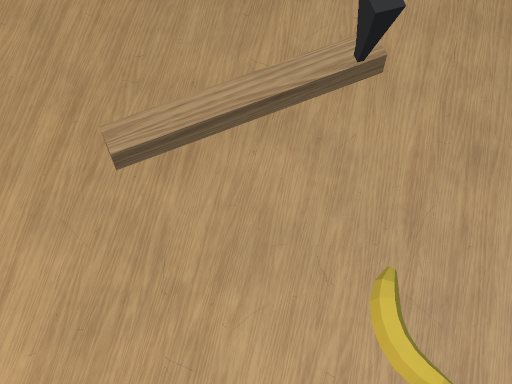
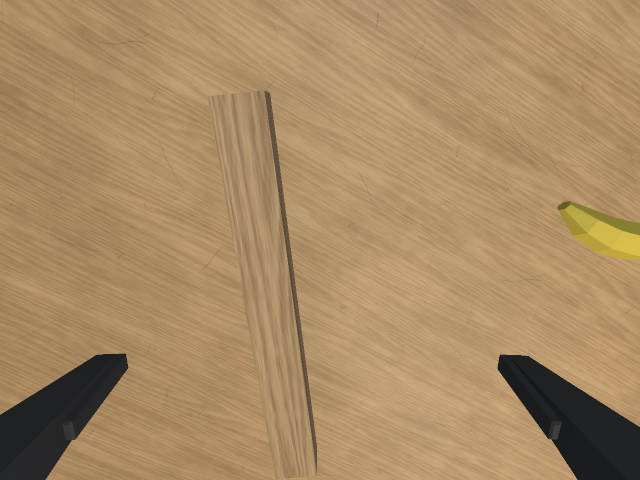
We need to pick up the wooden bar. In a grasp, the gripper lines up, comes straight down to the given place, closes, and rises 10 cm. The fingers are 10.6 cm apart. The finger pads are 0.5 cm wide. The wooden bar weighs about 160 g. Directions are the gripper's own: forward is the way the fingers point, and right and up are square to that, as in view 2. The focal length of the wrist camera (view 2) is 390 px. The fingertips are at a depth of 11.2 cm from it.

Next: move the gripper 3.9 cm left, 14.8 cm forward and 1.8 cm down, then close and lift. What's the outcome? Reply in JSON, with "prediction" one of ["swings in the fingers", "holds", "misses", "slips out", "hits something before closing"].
{"prediction": "holds"}
